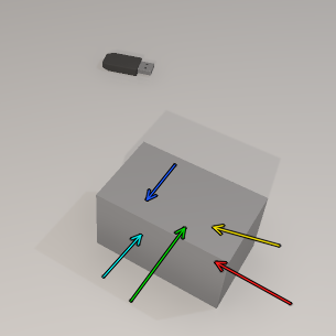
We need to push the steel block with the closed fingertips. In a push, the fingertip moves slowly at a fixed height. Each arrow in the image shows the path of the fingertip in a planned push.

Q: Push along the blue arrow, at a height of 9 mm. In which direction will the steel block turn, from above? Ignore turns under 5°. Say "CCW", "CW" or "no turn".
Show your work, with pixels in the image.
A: The push goes from (174, 164) to (147, 199).
In the image, it goes mostly down.
The center of mass is at (178, 221). Projected to the push's height, it's at (176, 236).
The push's line passes left of the center of mass.
Pushing down, left of the center of mass, turns it counterclockwise.
Answer: CCW
